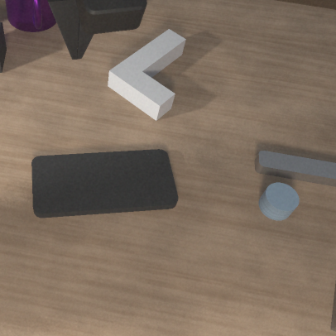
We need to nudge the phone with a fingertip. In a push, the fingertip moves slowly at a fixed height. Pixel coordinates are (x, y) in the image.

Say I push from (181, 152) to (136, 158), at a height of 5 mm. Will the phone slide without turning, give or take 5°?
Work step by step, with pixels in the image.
In the image, it goes mostly left.
The center of mass is at (103, 181).
The push's line passes above the center of mass.
Pushing left, above the center of mass, turns it counterclockwise.
Answer: No.
